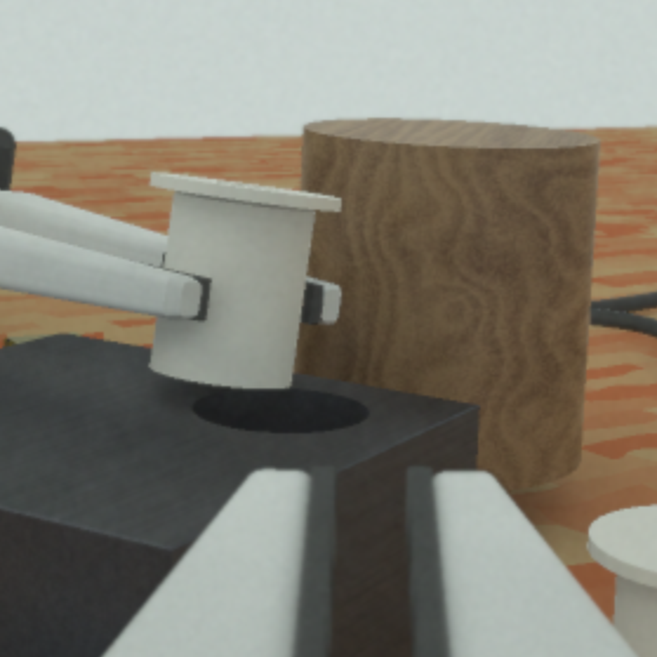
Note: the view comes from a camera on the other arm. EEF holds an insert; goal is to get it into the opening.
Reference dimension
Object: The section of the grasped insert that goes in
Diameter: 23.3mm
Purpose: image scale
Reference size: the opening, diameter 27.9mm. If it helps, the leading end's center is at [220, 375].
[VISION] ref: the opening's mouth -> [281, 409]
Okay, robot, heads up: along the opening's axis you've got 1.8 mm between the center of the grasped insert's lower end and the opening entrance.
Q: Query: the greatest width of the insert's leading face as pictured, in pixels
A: 141
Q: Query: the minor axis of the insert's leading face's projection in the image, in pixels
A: 19
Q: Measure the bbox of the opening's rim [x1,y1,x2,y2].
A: [192, 387, 369, 433]
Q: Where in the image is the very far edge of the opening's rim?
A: [280, 388]
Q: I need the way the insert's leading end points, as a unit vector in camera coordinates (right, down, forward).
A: [-0.14, 0.99, 0.02]
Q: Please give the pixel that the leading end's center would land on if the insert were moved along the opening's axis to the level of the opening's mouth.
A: [220, 386]
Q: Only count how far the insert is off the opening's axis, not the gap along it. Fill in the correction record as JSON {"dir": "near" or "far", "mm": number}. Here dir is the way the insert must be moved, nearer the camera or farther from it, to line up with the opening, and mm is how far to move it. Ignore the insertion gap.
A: {"dir": "near", "mm": 13.9}
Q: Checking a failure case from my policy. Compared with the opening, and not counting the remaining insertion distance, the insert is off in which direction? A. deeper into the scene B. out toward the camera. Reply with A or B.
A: A
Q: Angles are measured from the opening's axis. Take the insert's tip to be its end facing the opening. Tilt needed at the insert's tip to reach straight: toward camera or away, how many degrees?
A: Away, 6°
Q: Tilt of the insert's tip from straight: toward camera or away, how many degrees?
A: Toward, 6°
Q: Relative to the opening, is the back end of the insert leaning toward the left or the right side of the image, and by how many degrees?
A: Toward the right side, 6 degrees
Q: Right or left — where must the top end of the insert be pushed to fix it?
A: It must be pushed to the left.
